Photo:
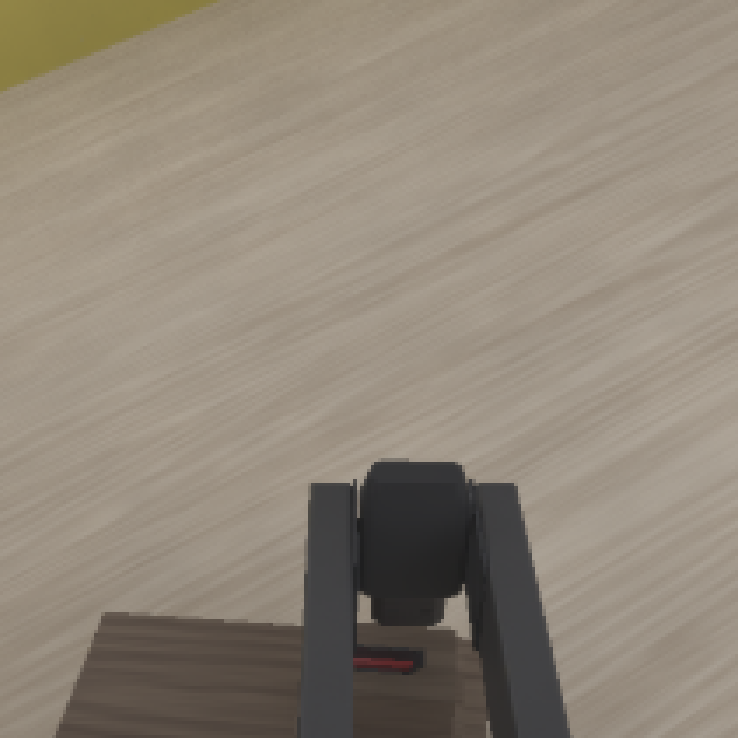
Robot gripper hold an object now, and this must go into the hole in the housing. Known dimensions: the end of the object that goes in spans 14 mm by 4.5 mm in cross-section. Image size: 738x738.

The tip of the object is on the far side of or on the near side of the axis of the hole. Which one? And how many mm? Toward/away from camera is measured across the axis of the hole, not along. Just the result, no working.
far side, 6.0 mm
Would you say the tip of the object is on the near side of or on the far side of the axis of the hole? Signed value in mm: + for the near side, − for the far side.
-6.0
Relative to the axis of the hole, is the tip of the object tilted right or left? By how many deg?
left, 1°
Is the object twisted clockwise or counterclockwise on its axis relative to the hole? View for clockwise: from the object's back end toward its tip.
counterclockwise
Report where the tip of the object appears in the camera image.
(407, 618)
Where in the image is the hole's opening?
(382, 659)
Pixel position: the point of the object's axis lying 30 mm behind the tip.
(415, 497)
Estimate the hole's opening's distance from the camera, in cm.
20.2 cm
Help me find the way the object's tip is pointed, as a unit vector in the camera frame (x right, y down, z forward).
[-0.01, 0.79, 0.61]
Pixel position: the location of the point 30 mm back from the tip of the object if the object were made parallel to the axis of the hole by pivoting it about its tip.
(412, 497)
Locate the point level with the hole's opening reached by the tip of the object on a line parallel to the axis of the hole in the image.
(406, 637)
